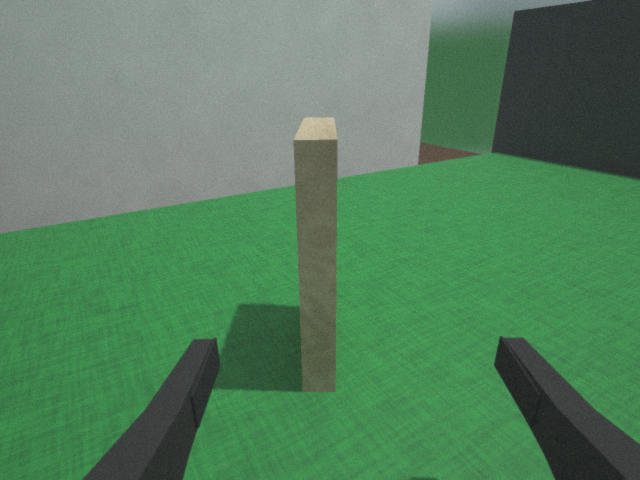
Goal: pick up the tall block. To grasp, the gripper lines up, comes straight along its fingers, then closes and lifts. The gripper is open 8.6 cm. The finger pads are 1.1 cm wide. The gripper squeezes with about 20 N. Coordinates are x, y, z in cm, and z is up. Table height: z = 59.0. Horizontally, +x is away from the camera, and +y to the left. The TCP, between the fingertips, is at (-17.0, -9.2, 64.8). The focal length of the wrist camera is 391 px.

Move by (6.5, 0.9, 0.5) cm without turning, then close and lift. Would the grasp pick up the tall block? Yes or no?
Yes

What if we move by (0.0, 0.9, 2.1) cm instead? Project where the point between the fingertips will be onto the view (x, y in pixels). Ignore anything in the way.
(327, 292)

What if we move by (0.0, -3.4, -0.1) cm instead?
(465, 351)

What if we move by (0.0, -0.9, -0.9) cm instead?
(383, 373)

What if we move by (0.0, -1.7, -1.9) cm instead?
(408, 396)
